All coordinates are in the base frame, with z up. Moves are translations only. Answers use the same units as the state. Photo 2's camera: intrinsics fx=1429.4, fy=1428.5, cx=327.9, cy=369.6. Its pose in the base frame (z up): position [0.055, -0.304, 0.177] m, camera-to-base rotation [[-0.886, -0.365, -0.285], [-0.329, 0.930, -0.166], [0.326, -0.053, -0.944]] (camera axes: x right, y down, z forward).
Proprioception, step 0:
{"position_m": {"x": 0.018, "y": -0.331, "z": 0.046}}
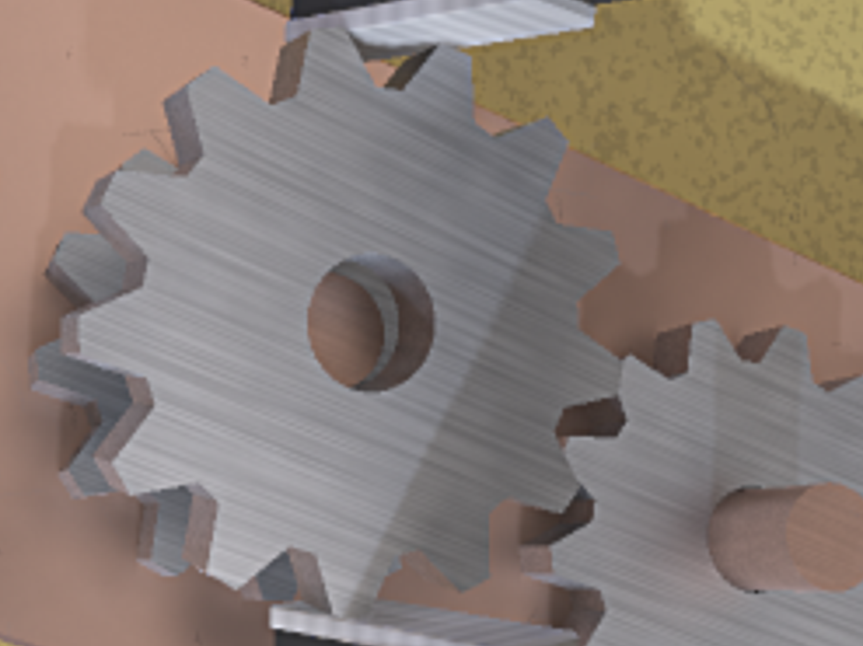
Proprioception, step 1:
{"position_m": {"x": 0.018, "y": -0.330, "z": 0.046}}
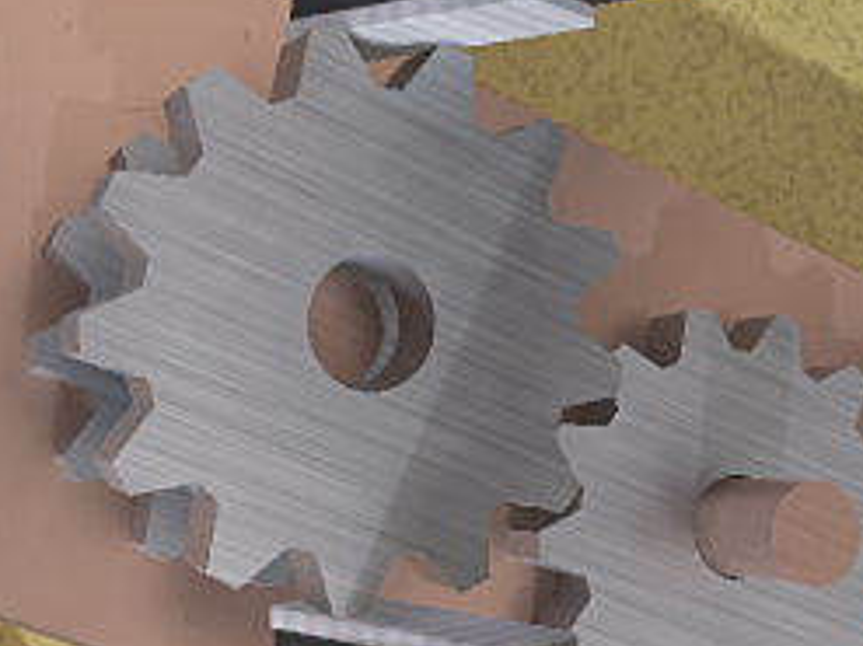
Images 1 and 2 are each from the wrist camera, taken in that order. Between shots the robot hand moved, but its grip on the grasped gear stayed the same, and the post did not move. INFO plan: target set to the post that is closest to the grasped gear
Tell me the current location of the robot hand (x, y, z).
{"x": 0.018, "y": -0.330, "z": 0.046}
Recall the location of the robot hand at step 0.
{"x": 0.018, "y": -0.331, "z": 0.046}
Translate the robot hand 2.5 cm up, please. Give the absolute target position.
{"x": 0.018, "y": -0.330, "z": 0.071}
